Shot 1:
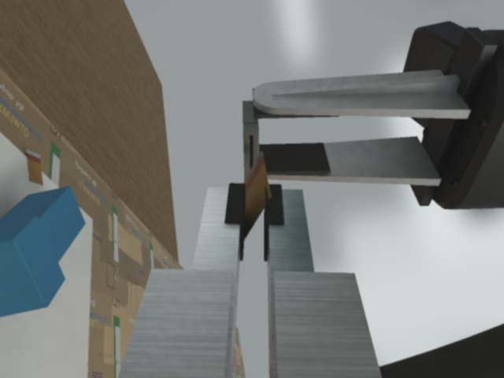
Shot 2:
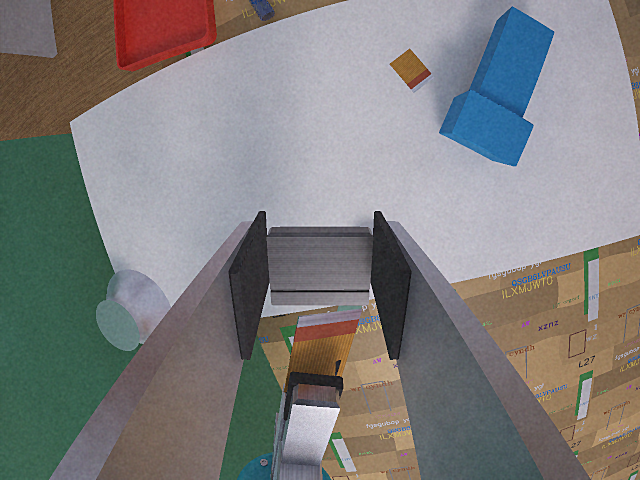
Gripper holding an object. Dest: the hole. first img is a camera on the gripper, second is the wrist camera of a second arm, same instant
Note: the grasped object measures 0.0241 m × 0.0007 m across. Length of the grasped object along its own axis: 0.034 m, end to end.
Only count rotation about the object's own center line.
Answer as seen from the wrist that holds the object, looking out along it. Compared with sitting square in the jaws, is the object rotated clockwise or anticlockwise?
Clockwise

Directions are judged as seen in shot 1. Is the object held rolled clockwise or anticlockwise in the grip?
Clockwise
